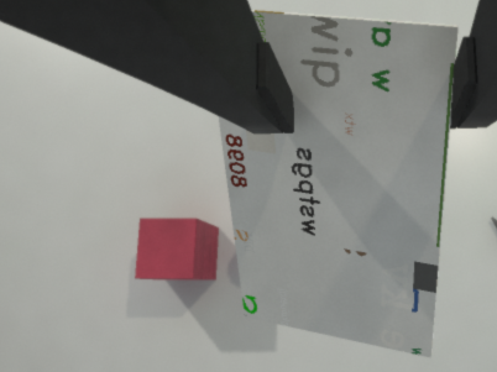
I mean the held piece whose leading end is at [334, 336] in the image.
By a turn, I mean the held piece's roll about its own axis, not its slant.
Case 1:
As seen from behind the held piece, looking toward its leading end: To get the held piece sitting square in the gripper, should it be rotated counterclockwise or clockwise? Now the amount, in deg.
Counterclockwise, 17 degrees
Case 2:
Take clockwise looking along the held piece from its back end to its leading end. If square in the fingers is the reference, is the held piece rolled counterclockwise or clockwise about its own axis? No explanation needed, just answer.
Clockwise
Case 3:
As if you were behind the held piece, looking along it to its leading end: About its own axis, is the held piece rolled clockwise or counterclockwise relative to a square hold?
Clockwise
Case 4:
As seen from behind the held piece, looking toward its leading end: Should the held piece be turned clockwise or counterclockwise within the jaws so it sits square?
Counterclockwise
